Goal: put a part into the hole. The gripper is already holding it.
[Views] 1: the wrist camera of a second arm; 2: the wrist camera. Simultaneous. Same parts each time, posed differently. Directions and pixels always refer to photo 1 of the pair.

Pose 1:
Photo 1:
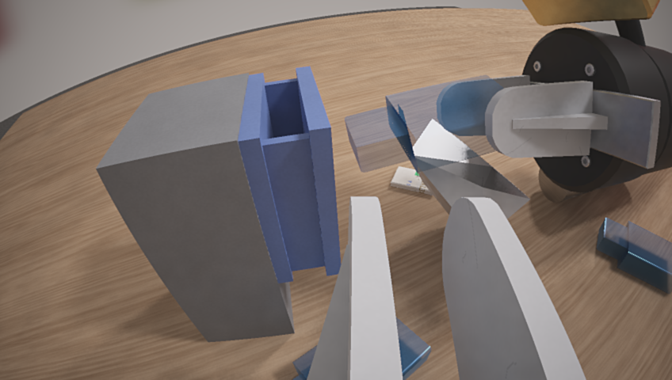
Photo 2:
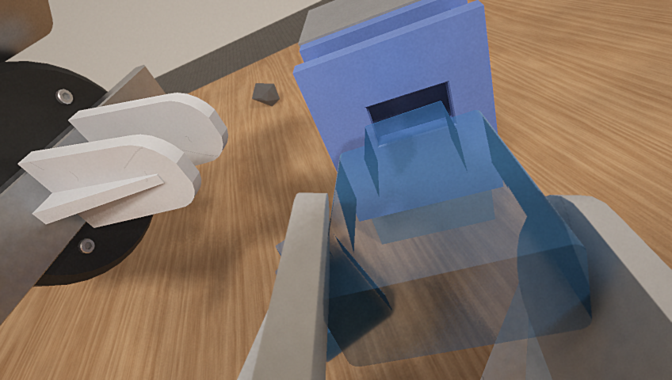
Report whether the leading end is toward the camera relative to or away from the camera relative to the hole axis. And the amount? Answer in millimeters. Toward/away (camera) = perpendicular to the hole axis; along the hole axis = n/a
3 mm toward
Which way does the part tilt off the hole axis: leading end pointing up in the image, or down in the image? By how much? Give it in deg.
7° down
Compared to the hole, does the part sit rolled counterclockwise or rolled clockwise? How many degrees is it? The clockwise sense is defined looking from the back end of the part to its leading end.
2° counterclockwise
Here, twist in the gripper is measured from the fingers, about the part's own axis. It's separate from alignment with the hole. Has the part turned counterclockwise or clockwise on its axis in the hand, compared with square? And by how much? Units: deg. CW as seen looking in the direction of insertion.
21° counterclockwise
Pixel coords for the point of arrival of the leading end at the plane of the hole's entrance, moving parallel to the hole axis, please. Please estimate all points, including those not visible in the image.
(323, 147)

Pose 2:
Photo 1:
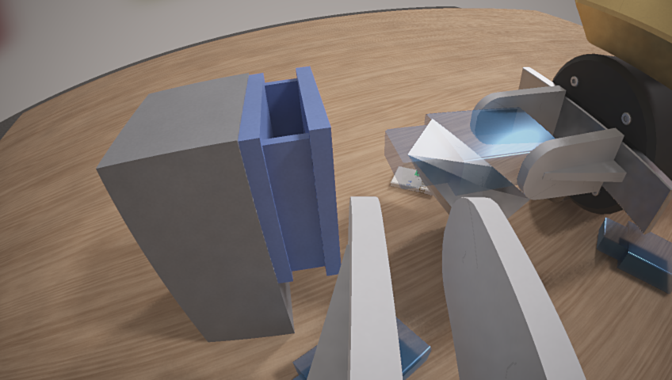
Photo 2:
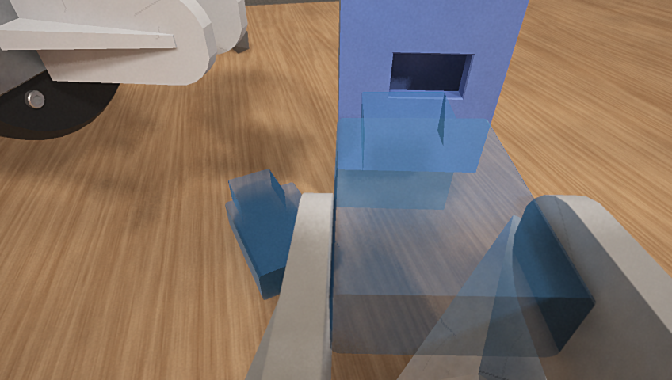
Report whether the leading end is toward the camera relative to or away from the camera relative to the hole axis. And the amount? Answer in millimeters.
9 mm toward
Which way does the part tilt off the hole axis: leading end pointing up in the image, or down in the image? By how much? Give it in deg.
0°
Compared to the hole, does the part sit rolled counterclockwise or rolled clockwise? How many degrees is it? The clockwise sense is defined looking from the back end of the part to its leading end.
1° counterclockwise
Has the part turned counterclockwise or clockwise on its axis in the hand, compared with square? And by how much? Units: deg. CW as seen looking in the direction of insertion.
0°
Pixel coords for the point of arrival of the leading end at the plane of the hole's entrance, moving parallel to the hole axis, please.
(327, 167)

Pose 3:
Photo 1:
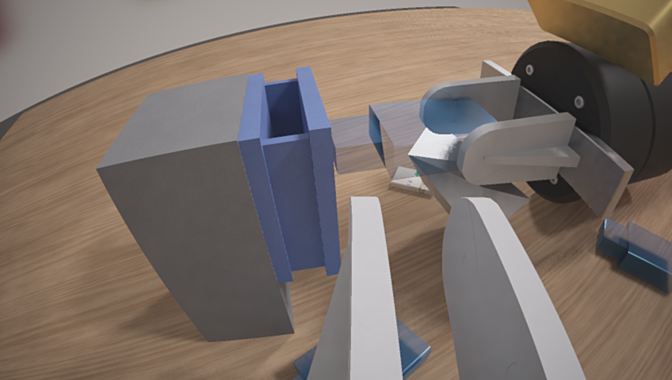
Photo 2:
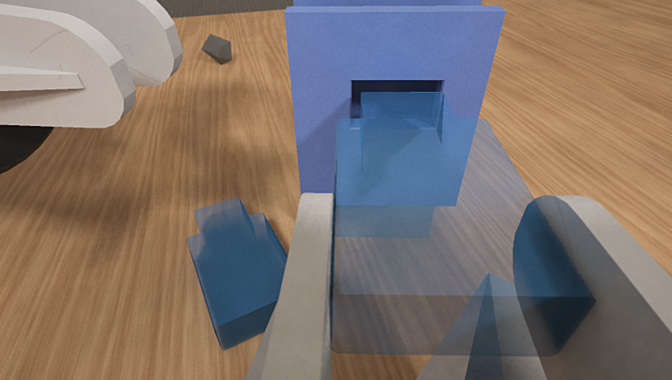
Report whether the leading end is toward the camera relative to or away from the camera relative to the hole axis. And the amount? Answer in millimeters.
1 mm away
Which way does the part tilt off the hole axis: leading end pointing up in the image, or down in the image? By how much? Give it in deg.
0°
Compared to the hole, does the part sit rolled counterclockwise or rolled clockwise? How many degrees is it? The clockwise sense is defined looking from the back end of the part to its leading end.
0°
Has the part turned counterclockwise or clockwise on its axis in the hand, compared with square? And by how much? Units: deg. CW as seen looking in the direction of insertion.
0°
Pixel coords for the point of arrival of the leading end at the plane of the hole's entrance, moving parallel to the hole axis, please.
(322, 147)

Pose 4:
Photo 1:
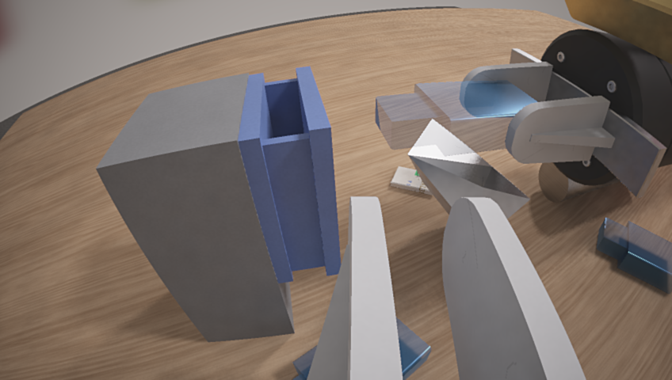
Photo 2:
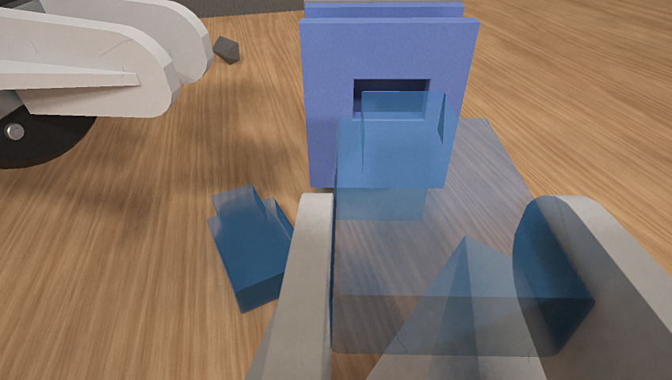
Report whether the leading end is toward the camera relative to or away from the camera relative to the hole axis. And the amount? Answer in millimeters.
4 mm toward
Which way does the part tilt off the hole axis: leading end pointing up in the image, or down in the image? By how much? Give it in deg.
0°
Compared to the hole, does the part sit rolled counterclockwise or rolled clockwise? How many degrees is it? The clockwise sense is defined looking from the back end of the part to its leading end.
0°
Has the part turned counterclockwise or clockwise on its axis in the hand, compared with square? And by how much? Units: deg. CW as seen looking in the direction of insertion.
0°
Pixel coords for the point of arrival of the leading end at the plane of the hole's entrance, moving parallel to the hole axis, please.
(321, 129)

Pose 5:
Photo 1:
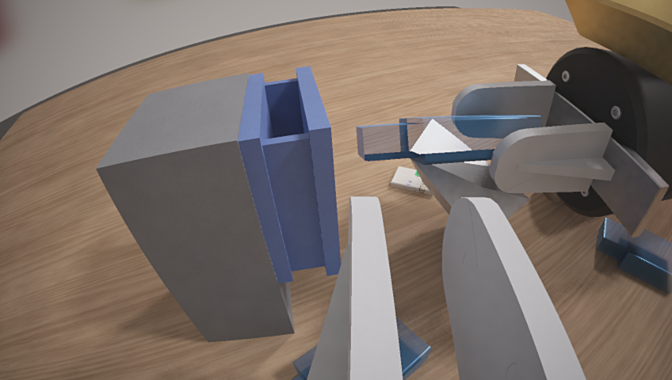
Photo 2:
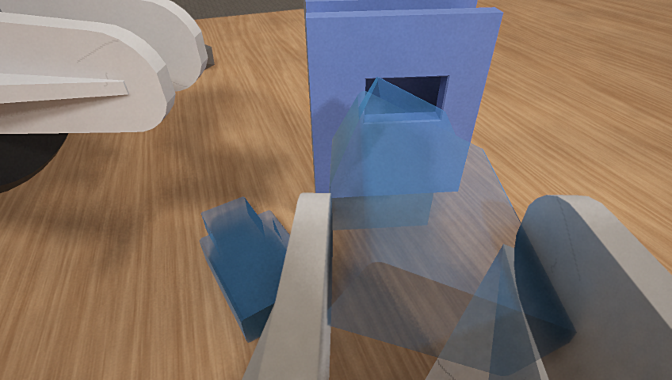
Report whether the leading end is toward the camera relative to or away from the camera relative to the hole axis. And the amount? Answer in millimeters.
6 mm toward
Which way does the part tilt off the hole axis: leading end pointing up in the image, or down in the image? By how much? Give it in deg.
3° up
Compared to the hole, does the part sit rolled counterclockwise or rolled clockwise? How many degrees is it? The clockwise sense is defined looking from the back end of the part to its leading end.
27° clockwise
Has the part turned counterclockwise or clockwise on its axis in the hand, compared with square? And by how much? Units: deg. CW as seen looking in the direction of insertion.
27° clockwise
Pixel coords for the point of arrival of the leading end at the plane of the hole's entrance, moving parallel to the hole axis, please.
(324, 147)
